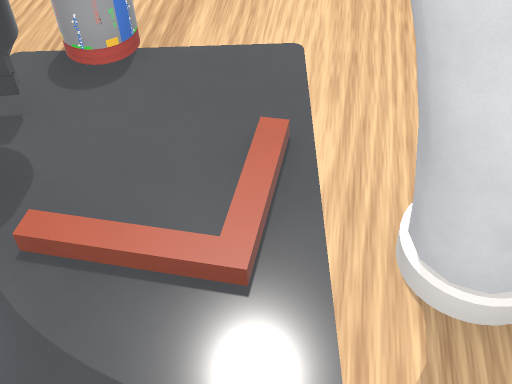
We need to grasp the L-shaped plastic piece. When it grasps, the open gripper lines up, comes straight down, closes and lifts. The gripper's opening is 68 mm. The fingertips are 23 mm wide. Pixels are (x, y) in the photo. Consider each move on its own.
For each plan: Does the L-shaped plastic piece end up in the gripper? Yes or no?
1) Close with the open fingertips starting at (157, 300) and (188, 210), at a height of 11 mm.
Yes
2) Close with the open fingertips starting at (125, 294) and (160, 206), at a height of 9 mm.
Yes
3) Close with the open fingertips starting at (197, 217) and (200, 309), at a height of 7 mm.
Yes
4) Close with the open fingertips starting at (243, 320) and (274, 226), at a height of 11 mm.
No
